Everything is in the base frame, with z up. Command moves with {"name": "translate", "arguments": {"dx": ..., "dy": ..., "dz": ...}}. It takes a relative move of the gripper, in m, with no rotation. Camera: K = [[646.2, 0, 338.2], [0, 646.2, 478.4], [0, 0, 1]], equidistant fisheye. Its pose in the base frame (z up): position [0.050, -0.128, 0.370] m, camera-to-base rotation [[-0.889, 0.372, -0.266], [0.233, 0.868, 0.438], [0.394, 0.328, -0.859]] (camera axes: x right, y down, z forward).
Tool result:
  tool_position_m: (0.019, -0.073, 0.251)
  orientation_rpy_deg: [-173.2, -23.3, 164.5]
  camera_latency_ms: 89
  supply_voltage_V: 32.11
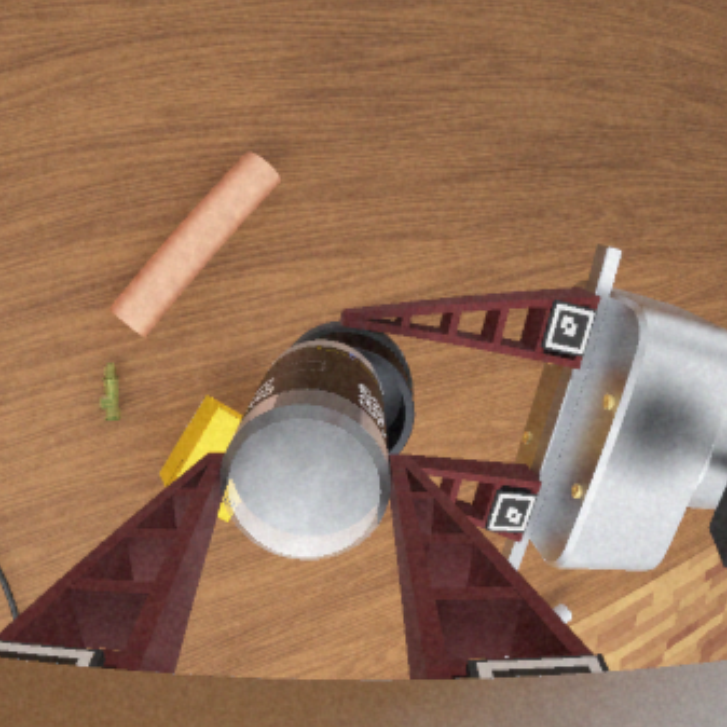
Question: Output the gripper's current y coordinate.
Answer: -0.073
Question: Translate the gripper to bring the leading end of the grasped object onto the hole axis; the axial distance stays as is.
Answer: {"name": "translate", "arguments": {"dx": -0.004, "dy": 0.010, "dz": 0.002}}
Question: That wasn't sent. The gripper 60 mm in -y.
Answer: {"name": "translate", "arguments": {"dx": 0.000, "dy": -0.060, "dz": 0.000}}
